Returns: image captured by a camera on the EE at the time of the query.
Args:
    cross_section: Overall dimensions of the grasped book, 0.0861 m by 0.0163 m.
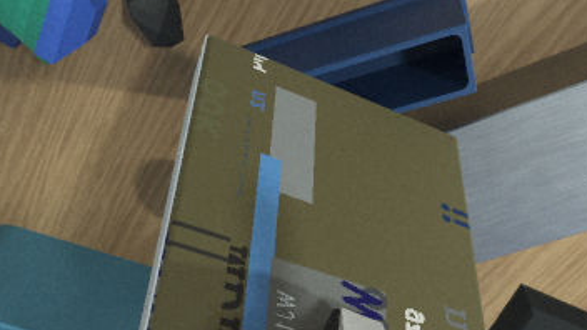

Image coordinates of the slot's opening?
(333, 99)
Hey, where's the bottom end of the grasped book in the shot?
(331, 109)
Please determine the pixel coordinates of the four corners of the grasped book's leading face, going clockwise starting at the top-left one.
(207, 34), (457, 138), (434, 172), (194, 77)
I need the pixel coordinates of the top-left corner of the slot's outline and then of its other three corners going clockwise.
(203, 109), (460, 32), (470, 87), (223, 156)
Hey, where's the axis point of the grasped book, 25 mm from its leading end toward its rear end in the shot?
(330, 159)
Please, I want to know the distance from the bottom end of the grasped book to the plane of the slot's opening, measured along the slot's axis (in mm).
8.7
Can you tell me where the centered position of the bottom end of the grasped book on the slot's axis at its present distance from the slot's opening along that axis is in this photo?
(331, 108)
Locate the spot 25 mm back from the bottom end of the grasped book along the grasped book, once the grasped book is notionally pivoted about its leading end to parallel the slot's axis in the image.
(324, 141)
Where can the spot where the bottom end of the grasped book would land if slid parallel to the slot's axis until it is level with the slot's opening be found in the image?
(333, 99)
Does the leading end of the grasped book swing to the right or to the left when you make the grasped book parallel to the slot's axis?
Right
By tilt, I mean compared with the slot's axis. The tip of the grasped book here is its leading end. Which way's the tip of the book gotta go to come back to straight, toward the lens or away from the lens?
Away
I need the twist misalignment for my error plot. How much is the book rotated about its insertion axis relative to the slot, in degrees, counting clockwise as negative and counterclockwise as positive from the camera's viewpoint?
-42°
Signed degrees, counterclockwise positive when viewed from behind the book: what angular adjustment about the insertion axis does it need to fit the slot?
+42
